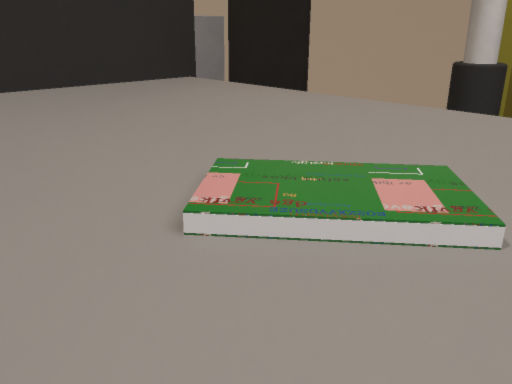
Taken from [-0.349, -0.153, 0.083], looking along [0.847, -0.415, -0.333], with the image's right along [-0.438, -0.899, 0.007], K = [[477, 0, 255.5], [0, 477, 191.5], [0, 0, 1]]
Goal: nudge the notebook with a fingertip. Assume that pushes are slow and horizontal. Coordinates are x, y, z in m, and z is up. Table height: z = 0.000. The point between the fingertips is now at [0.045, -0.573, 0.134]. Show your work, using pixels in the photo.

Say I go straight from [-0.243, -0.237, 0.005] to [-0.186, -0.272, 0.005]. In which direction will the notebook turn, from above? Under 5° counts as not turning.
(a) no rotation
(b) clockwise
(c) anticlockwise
Center of mass: [333, 195]
Path: [349, 288] to [336, 209]
Looking along the push, its line passes 0.001 m right of the center of mass.
That leaves almost no lever to turn it.
Answer: a
